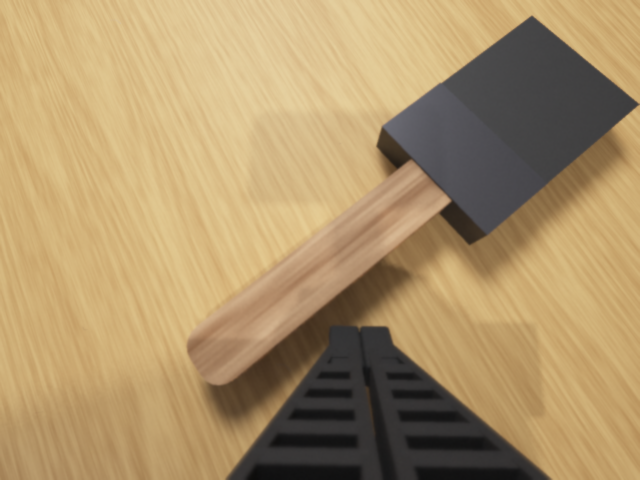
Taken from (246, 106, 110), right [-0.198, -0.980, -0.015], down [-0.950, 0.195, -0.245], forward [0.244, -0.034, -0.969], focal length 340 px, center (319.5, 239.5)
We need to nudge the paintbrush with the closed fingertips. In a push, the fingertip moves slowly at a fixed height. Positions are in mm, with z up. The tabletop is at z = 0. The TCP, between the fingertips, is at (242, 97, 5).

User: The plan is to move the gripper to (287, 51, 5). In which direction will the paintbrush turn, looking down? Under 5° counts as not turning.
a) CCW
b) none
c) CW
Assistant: b

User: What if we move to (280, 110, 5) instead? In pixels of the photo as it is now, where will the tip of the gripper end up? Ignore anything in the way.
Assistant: (291, 225)

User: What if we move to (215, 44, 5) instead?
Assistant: (559, 392)

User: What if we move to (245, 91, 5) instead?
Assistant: (373, 319)
